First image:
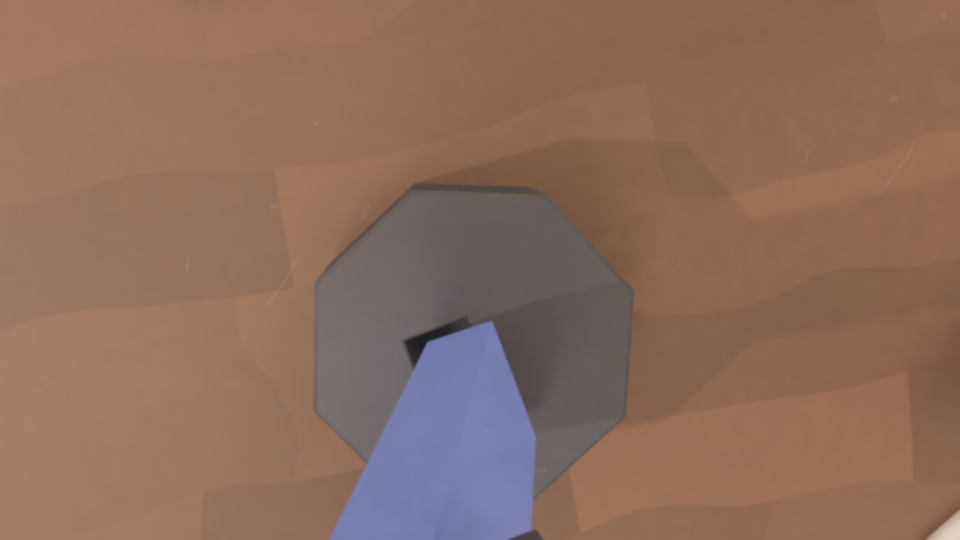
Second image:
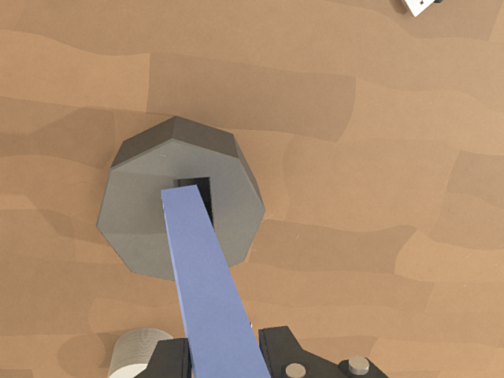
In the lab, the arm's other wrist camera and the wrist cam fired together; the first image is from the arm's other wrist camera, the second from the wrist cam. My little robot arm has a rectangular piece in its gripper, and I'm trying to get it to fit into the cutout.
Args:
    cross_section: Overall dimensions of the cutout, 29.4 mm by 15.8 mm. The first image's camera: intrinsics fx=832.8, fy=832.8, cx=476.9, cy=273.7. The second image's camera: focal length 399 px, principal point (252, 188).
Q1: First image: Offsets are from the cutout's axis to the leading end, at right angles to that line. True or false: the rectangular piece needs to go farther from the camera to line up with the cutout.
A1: True
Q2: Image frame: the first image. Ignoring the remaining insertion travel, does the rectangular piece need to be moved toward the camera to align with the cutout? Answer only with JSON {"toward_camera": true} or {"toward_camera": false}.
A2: {"toward_camera": false}
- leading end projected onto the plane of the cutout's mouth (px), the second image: (183, 207)
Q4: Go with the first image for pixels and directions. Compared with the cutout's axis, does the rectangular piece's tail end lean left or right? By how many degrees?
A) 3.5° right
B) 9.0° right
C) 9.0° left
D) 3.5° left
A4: C
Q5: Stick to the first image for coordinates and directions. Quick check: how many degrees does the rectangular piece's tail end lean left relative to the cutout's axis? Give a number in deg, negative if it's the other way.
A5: 9.0
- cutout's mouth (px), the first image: (457, 386)
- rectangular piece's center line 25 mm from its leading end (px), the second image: (190, 246)
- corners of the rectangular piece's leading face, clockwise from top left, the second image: (160, 190), (196, 184), (202, 240), (169, 246)
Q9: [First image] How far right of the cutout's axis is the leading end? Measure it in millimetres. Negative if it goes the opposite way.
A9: 5
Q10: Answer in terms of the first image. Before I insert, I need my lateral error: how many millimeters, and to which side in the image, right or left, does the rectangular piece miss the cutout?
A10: 5 mm, right
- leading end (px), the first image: (482, 389)
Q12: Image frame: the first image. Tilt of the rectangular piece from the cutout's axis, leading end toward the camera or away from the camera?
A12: toward
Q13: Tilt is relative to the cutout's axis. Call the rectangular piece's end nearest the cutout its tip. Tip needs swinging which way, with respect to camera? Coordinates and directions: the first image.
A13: Away from the camera.
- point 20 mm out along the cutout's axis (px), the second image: (194, 229)
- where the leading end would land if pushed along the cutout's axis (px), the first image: (479, 379)
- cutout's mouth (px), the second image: (194, 206)
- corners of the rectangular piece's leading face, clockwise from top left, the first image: (427, 342), (491, 320), (535, 436), (472, 456)
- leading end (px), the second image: (182, 216)
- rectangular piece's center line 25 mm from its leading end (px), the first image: (471, 434)
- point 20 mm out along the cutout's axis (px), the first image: (461, 413)
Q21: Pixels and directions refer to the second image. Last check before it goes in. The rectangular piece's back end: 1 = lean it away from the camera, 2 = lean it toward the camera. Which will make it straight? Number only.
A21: 1
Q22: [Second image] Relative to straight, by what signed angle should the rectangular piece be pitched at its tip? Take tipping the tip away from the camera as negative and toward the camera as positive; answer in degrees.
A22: +1.7°
